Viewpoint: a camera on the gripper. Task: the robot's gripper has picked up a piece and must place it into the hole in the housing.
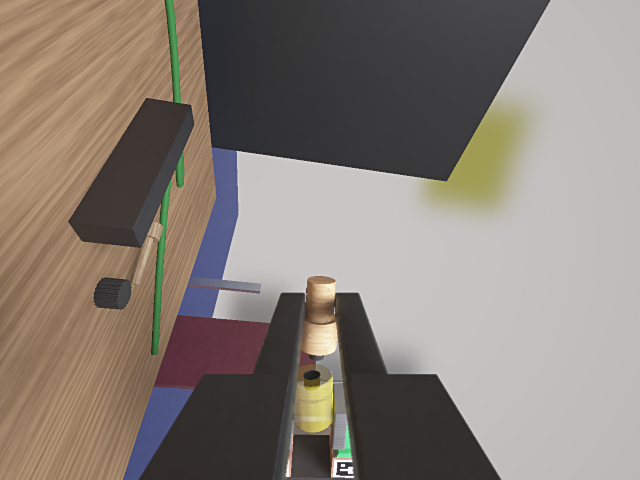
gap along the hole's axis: 11.4 mm
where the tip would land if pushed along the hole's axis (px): [317, 379]
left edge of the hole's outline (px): [303, 375]
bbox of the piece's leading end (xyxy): [309, 353, 323, 361]
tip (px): [316, 357]
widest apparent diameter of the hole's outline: 16 px
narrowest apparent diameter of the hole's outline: 9 px

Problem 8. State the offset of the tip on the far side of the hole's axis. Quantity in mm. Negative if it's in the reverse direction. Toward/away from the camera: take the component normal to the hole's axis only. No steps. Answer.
-4.3

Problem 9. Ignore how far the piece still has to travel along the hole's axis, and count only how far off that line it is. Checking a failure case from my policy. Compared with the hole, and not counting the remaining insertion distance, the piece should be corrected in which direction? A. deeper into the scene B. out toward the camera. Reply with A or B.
A
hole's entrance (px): [311, 374]
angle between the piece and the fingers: 90 degrees

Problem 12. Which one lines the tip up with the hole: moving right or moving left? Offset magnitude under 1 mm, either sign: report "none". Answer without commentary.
left

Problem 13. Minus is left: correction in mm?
-2.5 mm

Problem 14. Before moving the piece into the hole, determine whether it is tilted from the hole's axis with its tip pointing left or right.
left

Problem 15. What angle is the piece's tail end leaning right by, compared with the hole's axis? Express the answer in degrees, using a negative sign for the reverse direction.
5
